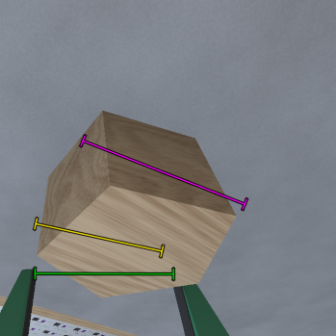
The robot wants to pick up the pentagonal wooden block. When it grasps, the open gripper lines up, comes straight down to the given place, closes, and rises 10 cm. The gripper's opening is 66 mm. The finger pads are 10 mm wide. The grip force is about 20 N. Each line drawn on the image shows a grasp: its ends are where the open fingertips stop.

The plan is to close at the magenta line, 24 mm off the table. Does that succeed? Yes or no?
Yes
